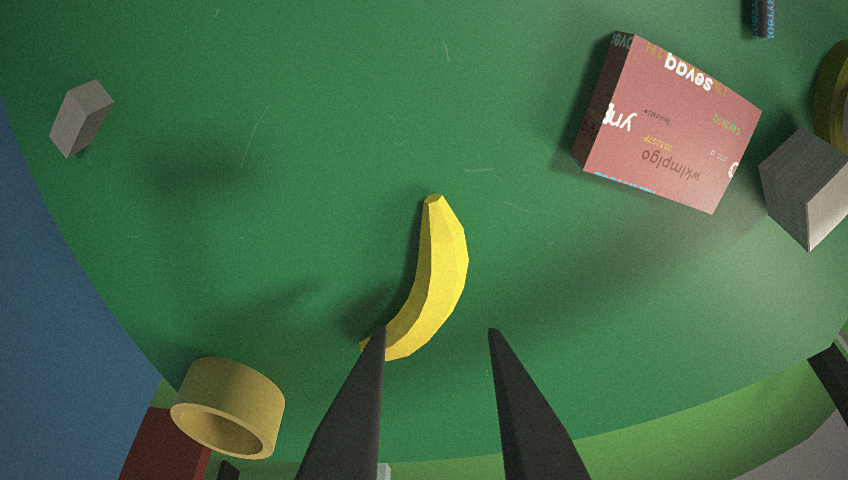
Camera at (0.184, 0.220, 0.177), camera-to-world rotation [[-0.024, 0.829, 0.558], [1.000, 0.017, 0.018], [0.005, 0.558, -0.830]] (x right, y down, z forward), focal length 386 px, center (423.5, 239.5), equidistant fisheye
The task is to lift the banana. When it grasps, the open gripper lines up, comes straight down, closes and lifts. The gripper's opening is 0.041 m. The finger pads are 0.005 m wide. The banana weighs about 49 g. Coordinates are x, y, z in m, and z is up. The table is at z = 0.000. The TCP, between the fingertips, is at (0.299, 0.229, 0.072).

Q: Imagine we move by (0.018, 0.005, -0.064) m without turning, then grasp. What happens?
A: It's held firmly, and lifts cleanly.

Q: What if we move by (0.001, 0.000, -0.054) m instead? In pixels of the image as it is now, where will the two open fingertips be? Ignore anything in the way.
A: (394, 252) and (473, 254)

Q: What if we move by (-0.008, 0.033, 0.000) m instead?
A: (469, 317) and (567, 316)

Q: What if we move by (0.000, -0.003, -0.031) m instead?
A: (384, 280) and (473, 282)

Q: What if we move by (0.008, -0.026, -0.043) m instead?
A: (342, 275) and (423, 278)

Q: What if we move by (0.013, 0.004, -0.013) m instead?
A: (399, 327) and (489, 328)

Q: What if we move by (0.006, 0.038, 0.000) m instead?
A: (477, 340) and (569, 338)

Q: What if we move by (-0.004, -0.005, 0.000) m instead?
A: (372, 323) and (476, 325)
